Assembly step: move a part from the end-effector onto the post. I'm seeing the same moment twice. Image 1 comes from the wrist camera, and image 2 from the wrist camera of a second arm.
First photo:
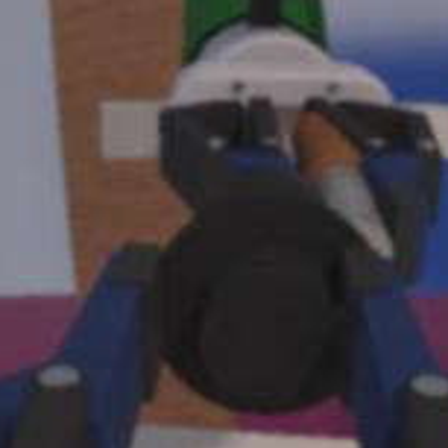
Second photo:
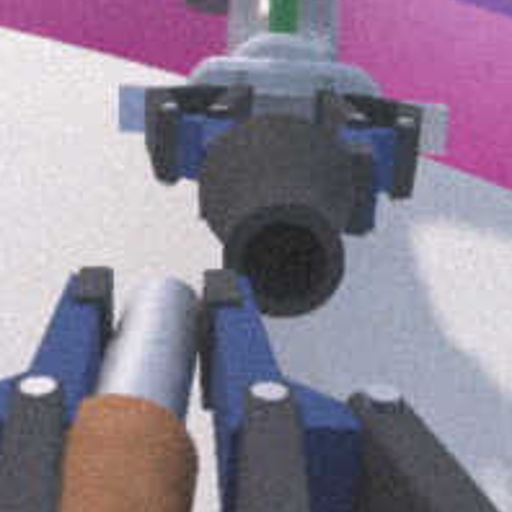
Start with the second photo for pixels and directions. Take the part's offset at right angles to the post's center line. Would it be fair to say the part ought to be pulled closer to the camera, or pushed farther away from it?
pushed
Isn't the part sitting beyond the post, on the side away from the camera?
No
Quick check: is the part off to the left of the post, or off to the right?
It's off to the right.
